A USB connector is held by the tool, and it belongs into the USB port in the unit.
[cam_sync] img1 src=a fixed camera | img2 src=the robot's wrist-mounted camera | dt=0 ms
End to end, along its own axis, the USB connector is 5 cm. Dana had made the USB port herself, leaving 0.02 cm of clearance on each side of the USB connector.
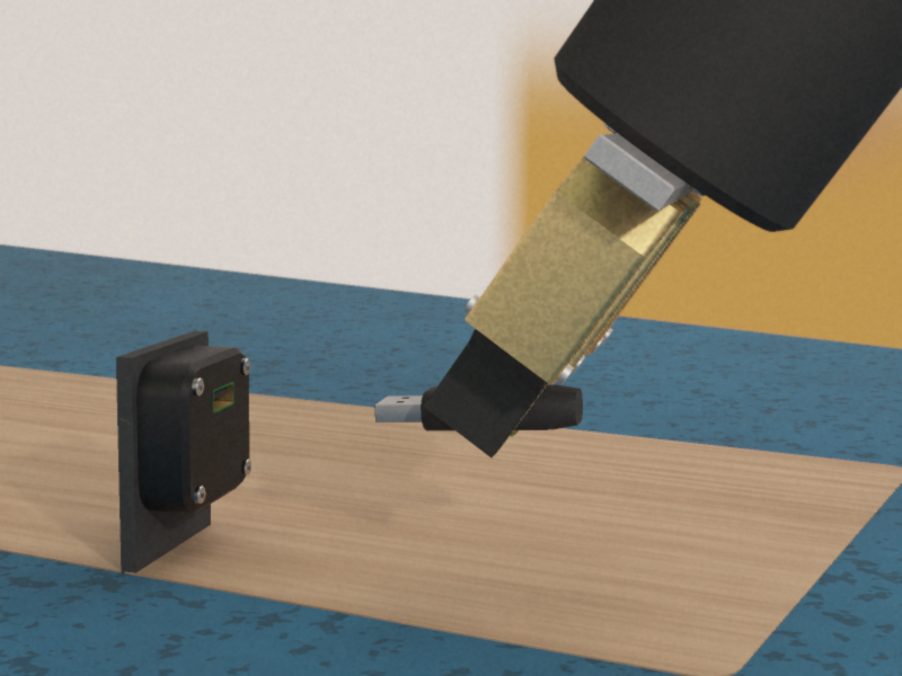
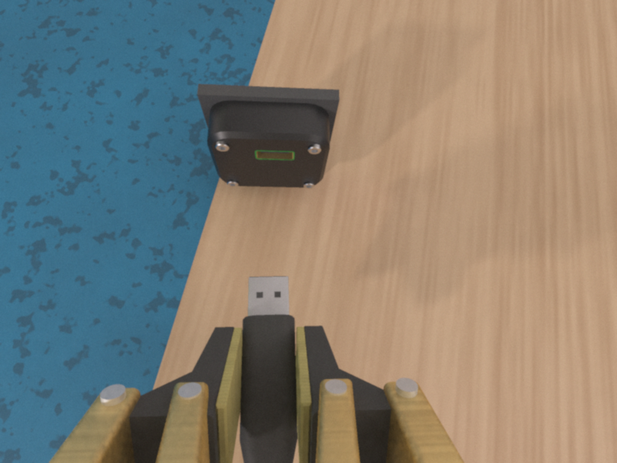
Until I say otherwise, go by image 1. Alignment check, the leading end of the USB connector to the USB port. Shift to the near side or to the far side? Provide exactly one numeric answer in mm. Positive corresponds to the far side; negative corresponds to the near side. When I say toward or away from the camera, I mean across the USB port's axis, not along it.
0.8
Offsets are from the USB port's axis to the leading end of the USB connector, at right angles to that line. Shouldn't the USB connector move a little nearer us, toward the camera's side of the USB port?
No
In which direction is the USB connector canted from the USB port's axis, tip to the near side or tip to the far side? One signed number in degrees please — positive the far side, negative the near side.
-1
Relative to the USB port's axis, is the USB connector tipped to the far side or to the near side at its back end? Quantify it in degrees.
1 deg to the far side
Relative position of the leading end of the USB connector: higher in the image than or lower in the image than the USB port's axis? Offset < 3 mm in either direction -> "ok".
ok
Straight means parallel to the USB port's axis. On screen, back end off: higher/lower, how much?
Higher, 4°
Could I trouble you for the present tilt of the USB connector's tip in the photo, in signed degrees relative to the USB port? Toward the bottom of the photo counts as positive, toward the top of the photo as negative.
+4°
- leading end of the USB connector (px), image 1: (381, 409)
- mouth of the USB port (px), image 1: (223, 397)
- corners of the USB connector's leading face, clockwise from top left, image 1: (374, 404), (387, 395), (388, 413), (375, 422)
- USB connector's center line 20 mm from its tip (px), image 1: (459, 408)
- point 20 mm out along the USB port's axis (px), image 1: (296, 401)
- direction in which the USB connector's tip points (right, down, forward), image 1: [-0.97, 0.02, 0.23]
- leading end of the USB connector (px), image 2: (268, 278)
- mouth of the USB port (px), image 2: (274, 155)
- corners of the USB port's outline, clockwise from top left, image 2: (256, 150), (293, 152), (292, 159), (257, 158)
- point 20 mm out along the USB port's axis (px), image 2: (273, 209)
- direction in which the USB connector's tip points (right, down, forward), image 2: [-0.04, -0.92, 0.38]
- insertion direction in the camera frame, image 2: [-0.01, -0.95, 0.32]
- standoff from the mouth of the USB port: 42.7 mm
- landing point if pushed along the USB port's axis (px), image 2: (272, 155)
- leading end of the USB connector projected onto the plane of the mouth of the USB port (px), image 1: (222, 399)
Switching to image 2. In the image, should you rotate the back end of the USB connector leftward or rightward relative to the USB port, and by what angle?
Leftward, 2°
